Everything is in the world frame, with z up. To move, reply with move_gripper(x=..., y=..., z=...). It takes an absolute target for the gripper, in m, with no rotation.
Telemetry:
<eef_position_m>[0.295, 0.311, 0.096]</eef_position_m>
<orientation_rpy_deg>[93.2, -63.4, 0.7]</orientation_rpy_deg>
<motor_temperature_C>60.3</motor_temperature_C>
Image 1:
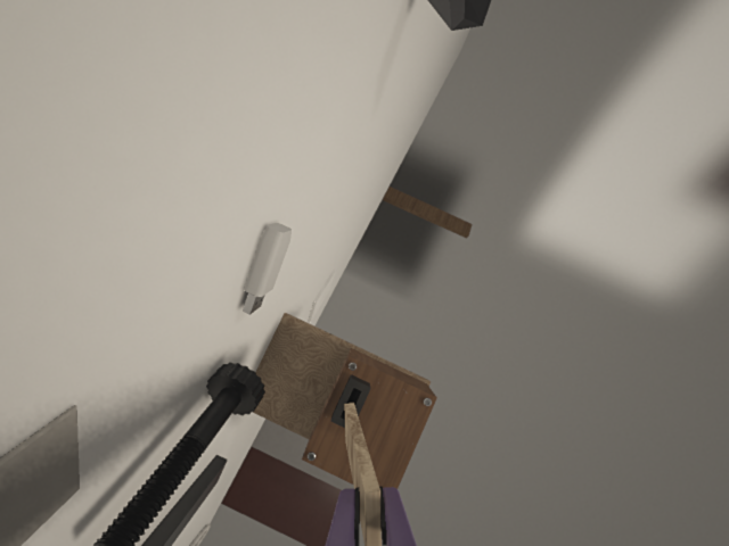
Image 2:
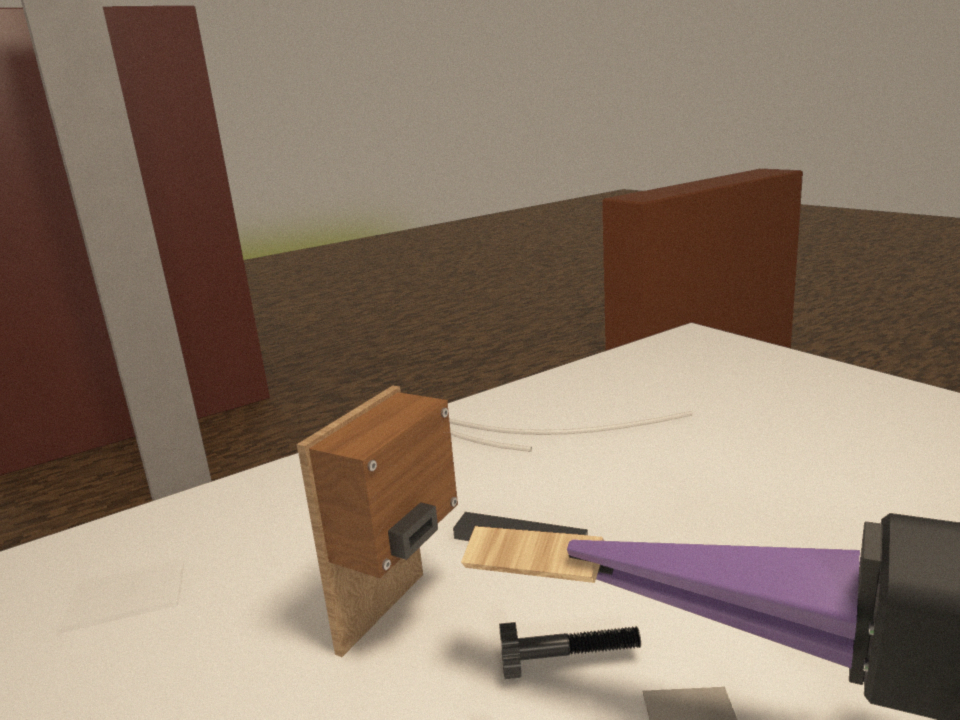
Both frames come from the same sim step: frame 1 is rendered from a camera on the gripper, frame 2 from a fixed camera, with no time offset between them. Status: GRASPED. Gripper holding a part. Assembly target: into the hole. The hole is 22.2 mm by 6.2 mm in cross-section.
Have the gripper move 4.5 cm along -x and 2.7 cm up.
move_gripper(x=0.250, y=0.311, z=0.123)
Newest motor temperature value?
60.3 C
